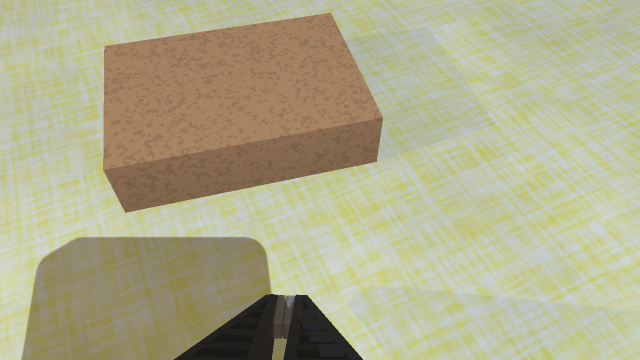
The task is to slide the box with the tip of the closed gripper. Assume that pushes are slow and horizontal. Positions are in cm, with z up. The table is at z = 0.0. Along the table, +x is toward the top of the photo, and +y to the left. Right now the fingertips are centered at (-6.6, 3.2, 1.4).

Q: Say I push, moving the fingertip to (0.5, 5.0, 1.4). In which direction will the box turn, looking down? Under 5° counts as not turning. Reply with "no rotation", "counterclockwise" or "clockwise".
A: no rotation
